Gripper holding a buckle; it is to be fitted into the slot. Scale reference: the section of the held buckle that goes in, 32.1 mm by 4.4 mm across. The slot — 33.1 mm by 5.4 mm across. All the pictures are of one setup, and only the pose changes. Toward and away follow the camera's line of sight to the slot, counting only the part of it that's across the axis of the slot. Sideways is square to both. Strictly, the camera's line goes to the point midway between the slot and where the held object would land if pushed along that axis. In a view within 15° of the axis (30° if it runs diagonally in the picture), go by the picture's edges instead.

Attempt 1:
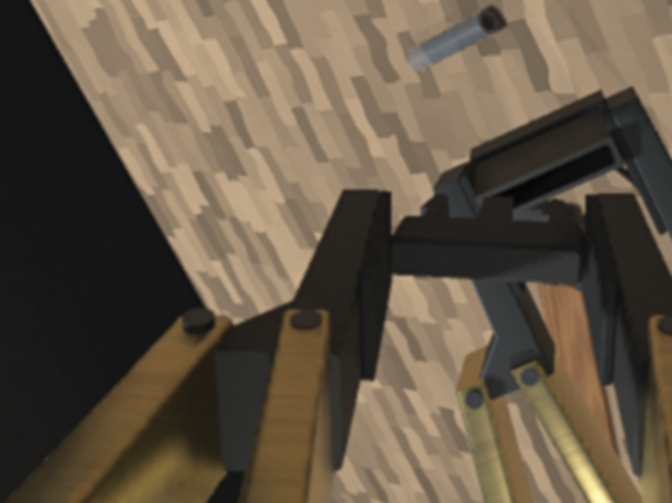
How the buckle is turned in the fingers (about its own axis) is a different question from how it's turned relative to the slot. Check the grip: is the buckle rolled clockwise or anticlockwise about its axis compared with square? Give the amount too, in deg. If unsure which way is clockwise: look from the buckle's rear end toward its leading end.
0°

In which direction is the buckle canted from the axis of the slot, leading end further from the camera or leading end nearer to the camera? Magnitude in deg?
further, 8°

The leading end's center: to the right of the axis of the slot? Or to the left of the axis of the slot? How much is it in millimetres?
left, 11.8 mm

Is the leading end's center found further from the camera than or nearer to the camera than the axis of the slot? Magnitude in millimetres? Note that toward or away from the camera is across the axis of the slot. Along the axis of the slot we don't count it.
nearer, 1.7 mm

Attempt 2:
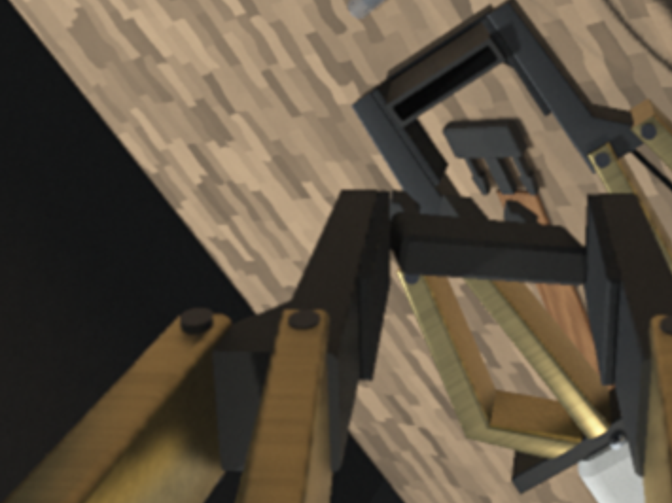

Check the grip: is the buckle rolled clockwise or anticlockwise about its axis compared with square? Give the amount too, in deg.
clockwise, 8°

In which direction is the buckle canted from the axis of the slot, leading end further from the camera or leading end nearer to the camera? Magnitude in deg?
further, 10°

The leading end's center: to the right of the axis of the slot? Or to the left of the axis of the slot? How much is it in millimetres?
right, 5.4 mm

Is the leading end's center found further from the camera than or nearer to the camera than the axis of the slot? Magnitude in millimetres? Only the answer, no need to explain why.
further, 6.6 mm

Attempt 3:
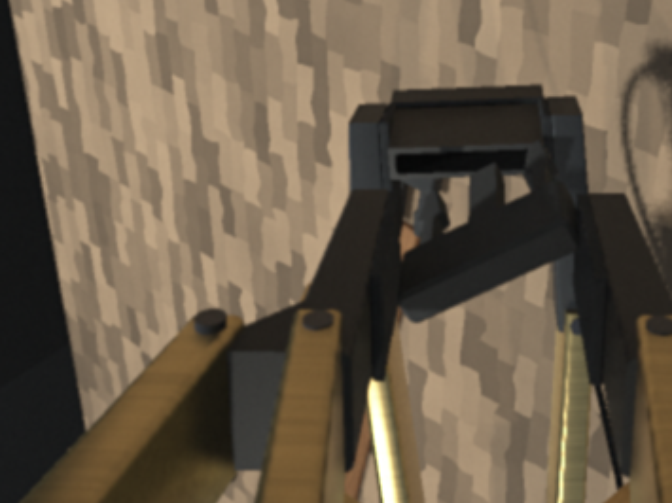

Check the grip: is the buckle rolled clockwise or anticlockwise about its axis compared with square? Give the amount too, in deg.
anticlockwise, 29°

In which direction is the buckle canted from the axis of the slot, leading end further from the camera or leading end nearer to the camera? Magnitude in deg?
nearer, 1°

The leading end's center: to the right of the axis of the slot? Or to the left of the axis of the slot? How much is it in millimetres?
right, 4.6 mm

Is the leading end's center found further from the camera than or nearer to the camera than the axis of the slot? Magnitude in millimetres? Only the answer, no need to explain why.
nearer, 2.1 mm

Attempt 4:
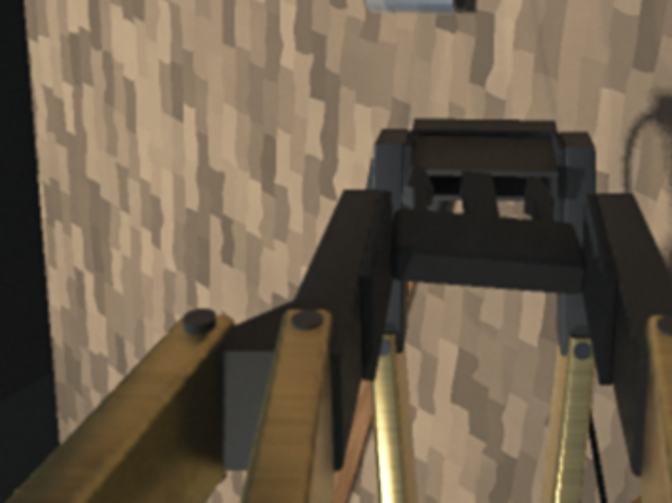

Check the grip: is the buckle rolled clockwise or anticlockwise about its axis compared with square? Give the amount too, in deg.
clockwise, 7°

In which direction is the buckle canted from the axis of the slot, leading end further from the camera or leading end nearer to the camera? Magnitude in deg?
nearer, 2°

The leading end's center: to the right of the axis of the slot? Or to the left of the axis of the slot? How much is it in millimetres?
left, 2.1 mm

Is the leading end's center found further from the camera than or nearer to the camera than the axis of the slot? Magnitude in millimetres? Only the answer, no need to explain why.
nearer, 11.3 mm

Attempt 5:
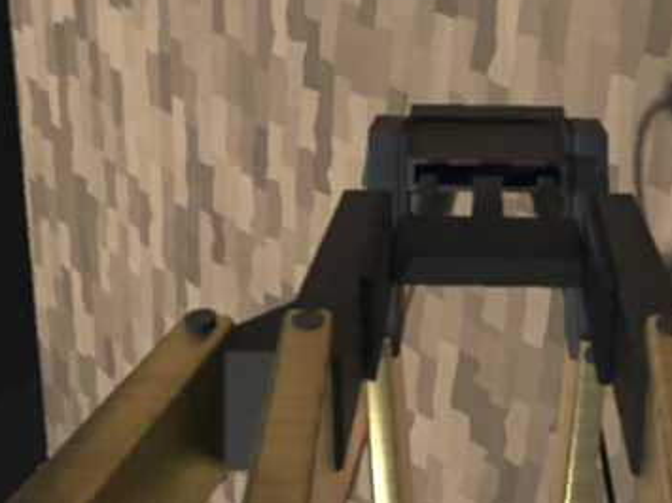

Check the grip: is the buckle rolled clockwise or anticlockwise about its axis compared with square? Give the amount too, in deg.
0°

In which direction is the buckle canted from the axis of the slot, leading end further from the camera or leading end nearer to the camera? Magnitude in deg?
0°

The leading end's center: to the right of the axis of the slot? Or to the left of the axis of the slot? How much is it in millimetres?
0.0 mm

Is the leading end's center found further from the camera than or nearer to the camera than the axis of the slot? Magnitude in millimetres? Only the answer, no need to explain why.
0.0 mm

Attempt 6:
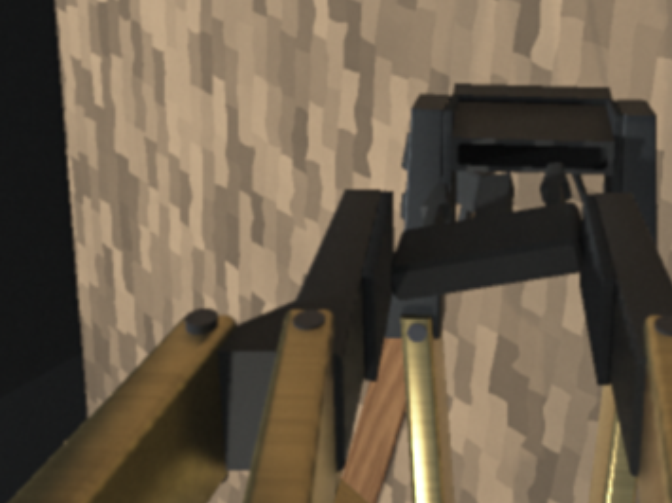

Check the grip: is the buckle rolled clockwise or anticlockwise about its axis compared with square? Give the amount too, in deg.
anticlockwise, 14°

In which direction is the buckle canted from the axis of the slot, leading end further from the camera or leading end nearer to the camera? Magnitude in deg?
nearer, 1°

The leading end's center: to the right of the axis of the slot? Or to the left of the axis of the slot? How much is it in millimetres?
left, 7.2 mm

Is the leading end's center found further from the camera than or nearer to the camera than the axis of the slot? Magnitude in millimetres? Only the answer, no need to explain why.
further, 5.2 mm

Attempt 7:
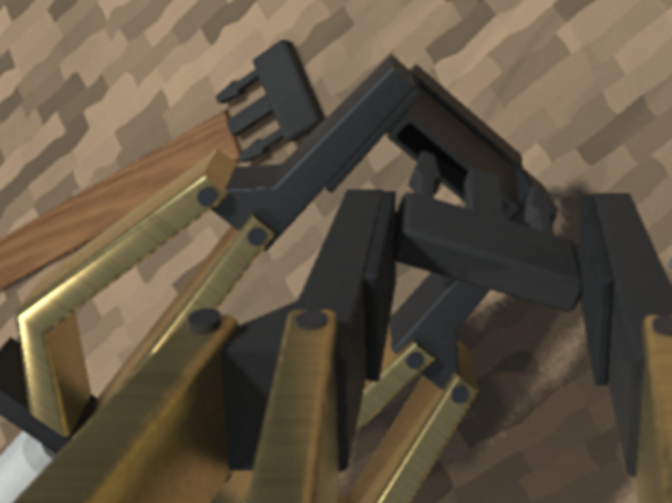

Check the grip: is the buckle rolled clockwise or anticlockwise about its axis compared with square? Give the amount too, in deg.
clockwise, 19°

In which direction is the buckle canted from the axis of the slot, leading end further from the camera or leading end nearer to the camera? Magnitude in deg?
nearer, 2°

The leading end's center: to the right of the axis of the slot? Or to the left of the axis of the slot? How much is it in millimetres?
right, 6.3 mm

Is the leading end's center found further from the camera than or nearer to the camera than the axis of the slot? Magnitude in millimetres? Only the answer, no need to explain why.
nearer, 6.6 mm

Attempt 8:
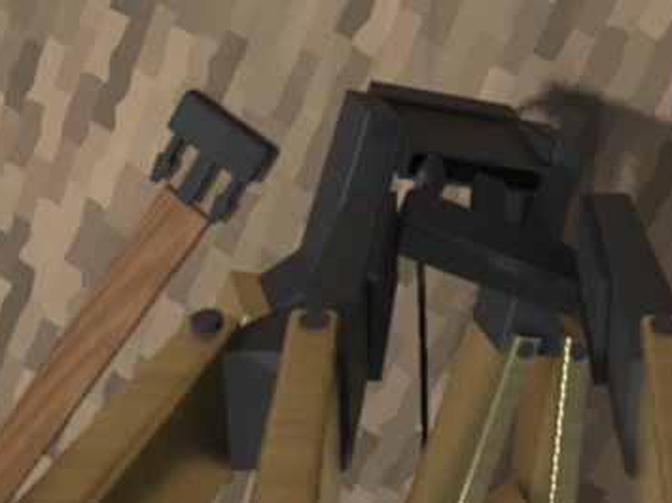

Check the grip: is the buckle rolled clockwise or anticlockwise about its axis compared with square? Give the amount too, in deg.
clockwise, 22°

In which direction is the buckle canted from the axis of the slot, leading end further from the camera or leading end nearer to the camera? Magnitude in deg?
further, 16°

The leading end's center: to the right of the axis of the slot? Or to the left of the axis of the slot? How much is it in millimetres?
right, 0.4 mm

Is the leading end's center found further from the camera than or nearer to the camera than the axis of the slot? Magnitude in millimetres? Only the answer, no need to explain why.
nearer, 0.1 mm
